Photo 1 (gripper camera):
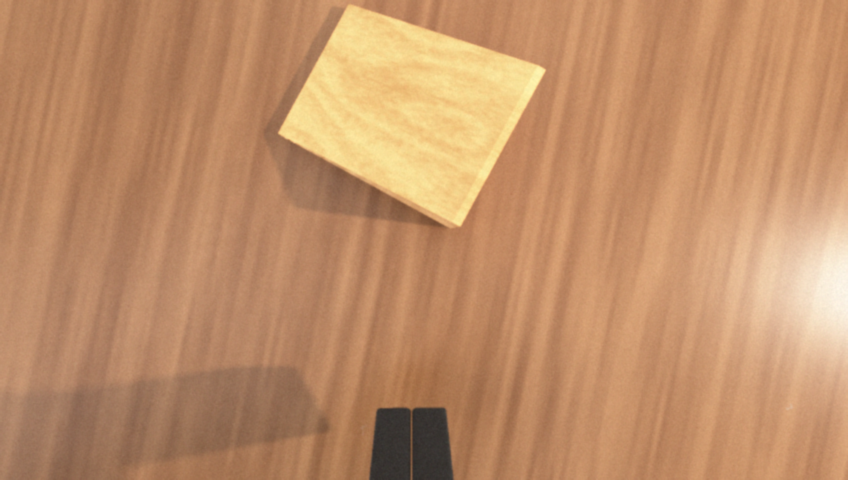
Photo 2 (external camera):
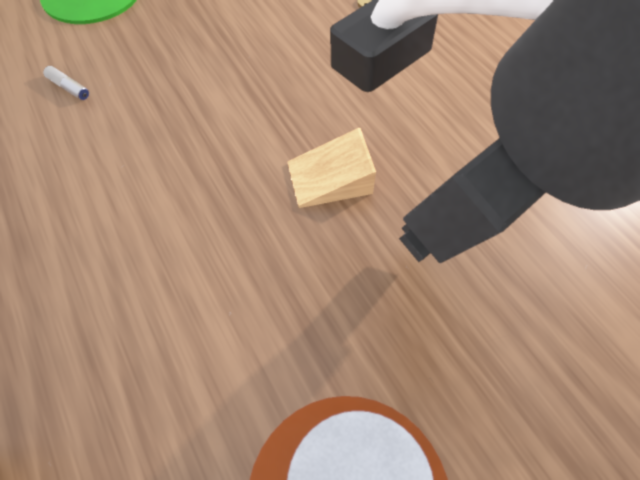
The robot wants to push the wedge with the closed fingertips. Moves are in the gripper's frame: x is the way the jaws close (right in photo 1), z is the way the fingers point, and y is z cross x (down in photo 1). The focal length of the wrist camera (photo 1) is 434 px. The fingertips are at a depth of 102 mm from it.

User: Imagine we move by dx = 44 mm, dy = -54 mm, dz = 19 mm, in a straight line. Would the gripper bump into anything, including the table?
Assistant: No

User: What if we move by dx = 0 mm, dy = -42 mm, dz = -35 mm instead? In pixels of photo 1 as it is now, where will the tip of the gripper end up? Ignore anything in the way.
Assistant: (411, 385)

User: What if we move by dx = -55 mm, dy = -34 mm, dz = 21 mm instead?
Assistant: (193, 270)
